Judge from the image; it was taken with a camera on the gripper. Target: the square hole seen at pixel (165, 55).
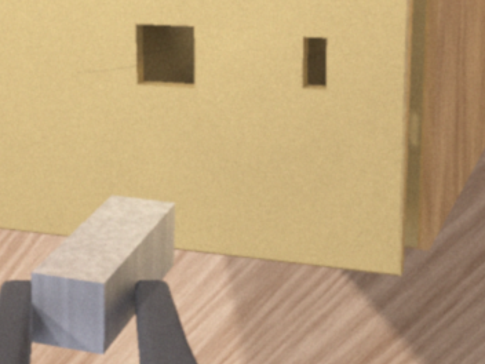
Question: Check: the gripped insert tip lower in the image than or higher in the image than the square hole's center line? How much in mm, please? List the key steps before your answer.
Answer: Tip at (142, 230), square hole at (165, 55)
Gap along the axis ≈ 23.7 mm
Pushed straight in, it lands at (198, 184)
Its miss has a component of 124.7 px down in the image
Scale that way ≈ 6.13 px/mm
Offset = 124.7 / 6.13 = 20.3 mm
Answer: 20.3 mm lower
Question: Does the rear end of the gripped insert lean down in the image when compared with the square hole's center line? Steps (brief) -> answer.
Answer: Tip at (142, 230)
20 mm back along its center line: (94, 283)
If it were straight, that would be at (84, 277)
The difference has a component of 4.2 px down in the image
At about 7.28 px/mm, that's 4.2 / 7.28 = 0.6 mm
Its rear end leans asin(0.6 / 20) = 2° that way, so its tip points up in the image
Answer: Yes
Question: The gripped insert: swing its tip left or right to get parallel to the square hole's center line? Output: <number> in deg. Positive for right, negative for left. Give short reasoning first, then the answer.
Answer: Tip at (142, 230)
20 mm back along its center line: (94, 283)
If it were straight, that would be at (84, 277)
The difference has a component of 10.2 px right
At about 7.2 px/mm, that's 10.2 / 7.2 = 1.4 mm
Its rear end leans asin(1.4 / 20) = 4° that way, so its tip points left
Answer: 4
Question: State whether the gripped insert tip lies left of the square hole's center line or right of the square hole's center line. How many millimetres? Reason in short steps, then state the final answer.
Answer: Tip at (142, 230), square hole at (165, 55)
Gap along the axis ≈ 23.7 mm
Pushed straight in, it lands at (198, 184)
Its miss has a component of 36.5 px right
Scale that way ≈ 5.99 px/mm
Offset = 36.5 / 5.99 = 6.1 mm
Answer: 6.1 mm right
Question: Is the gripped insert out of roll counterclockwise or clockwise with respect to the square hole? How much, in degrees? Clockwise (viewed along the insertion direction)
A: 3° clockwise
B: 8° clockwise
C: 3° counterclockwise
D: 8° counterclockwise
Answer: A
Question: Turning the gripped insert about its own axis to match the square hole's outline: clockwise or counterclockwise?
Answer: Counterclockwise
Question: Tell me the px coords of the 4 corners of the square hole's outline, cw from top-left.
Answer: (135, 23), (194, 26), (195, 88), (137, 84)
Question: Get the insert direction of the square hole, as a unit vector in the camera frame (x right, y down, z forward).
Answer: [0.42, -0.24, 0.88]
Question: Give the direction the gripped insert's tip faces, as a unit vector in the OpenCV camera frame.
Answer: [0.35, -0.28, 0.89]
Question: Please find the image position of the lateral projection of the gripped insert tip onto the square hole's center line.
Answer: (104, 86)
